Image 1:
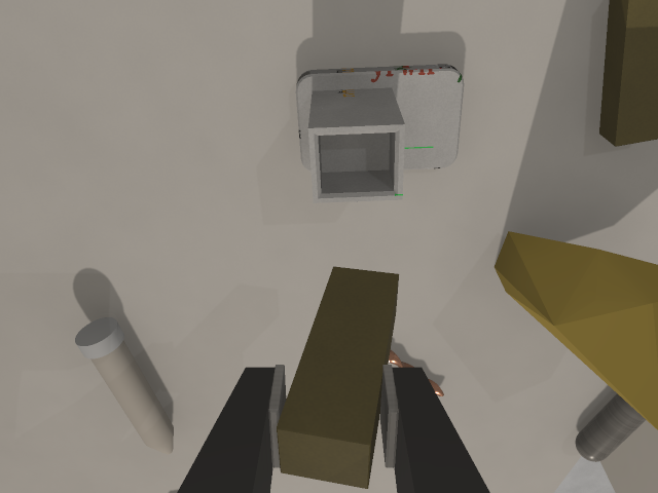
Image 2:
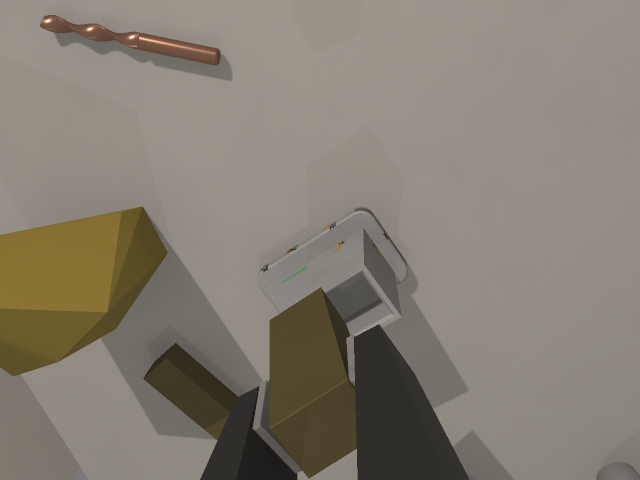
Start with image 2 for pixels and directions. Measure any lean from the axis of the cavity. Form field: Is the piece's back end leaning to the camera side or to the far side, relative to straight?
The back end leans 8° to the camera side.
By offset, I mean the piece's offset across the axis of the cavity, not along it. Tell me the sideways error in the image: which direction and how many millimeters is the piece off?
Left, 14.8 mm
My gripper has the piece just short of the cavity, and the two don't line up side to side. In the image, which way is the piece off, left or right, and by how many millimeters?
Left, 14.8 mm
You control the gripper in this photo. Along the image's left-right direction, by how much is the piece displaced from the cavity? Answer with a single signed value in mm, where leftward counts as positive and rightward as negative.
+14.8 mm
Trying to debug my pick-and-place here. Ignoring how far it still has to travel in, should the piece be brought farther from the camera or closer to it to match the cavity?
Farther
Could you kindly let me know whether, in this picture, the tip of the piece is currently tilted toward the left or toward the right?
The tip is tilted toward the left.
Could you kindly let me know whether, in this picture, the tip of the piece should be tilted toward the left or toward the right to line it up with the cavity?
The tip should be tilted toward the right.
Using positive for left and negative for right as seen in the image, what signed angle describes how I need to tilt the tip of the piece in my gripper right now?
-9°
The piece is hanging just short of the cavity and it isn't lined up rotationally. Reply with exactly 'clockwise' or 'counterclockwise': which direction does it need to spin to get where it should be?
counterclockwise
